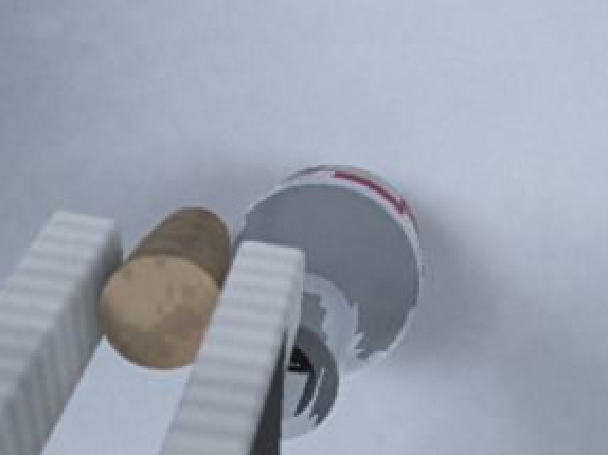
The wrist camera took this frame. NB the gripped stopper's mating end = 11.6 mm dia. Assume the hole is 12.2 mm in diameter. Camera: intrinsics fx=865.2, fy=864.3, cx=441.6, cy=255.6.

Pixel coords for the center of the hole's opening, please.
(273, 381)
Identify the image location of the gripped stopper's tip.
(194, 241)
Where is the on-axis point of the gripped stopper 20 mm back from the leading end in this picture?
(175, 283)
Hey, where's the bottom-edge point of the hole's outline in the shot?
(274, 421)
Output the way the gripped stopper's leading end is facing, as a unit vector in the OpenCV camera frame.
[-0.17, -0.25, 0.95]
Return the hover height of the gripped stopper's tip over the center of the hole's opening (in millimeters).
3.0
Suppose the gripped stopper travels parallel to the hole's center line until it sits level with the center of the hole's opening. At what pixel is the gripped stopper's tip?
(199, 238)
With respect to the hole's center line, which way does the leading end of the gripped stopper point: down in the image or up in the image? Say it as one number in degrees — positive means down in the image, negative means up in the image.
-4.1
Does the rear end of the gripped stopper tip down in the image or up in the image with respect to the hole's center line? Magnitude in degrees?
4.1 degrees down
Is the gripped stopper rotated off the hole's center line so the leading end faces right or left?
Left
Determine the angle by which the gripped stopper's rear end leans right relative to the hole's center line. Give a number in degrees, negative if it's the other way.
+7.6
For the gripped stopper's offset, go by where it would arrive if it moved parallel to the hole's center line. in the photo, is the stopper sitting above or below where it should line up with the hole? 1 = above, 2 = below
1
